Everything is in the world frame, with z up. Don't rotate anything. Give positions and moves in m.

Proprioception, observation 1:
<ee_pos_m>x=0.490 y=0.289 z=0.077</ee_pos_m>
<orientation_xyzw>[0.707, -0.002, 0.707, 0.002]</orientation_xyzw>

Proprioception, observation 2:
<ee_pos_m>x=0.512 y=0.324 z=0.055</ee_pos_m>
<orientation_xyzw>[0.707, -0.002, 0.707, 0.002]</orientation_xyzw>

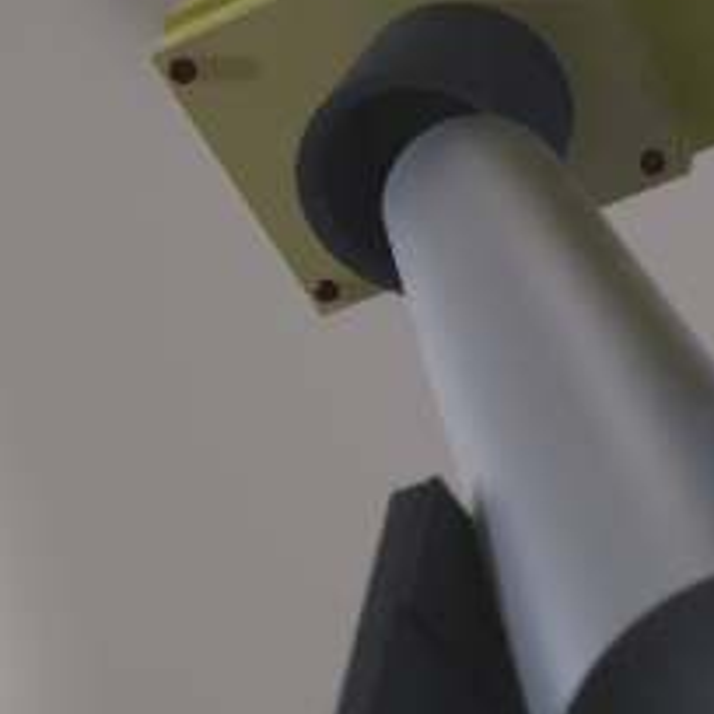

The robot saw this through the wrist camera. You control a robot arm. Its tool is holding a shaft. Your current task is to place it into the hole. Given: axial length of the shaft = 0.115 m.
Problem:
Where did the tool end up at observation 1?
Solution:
x=0.490 y=0.289 z=0.077

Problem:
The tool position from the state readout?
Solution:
x=0.512 y=0.324 z=0.055
